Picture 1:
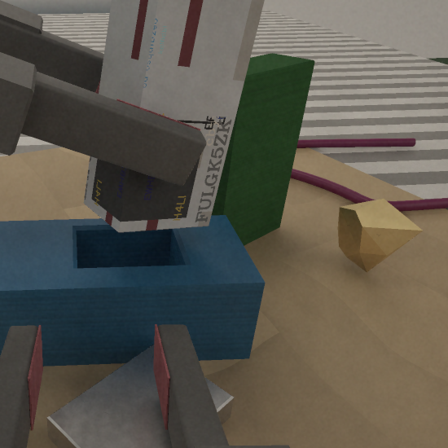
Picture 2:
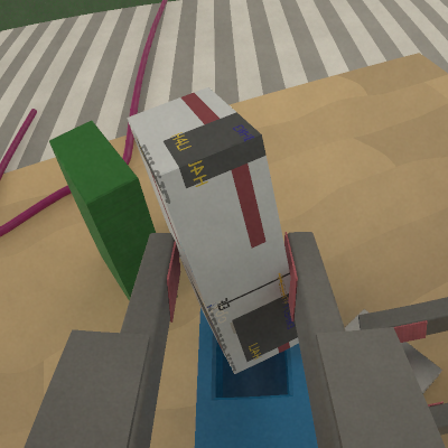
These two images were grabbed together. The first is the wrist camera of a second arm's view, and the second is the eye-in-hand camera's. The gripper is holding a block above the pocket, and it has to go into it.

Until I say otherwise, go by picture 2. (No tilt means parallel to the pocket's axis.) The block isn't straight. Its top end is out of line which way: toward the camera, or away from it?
away

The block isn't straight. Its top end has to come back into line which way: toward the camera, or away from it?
toward

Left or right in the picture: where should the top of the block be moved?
Right

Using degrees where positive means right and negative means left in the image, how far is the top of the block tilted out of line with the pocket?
-6°

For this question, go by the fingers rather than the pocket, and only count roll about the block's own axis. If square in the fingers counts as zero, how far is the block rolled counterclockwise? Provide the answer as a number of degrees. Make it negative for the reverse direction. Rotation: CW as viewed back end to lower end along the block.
22

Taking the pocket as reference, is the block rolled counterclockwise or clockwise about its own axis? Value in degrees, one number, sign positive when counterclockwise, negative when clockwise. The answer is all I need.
24

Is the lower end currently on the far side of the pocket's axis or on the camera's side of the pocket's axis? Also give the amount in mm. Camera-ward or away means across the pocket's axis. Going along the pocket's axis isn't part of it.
6.0 mm to the far side

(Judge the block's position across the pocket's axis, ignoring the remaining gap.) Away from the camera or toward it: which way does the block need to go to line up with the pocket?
toward
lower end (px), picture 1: (145, 215)
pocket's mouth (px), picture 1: (128, 244)
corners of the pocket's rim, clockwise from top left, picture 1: (76, 227), (172, 224), (186, 262), (77, 266)
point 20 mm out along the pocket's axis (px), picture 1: (129, 196)
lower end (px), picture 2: (247, 322)
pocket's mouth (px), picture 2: (250, 349)
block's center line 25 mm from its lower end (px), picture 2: (234, 279)
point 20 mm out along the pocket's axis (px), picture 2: (247, 326)
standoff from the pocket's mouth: 12.0 mm
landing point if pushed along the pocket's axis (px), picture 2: (249, 336)
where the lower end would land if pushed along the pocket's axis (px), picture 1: (143, 243)

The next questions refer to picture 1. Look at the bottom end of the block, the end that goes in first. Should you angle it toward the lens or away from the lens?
away

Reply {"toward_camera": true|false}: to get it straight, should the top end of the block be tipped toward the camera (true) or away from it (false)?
{"toward_camera": true}

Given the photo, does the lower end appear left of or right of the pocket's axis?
right

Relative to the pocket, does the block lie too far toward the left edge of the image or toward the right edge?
It lies too far toward the right edge.
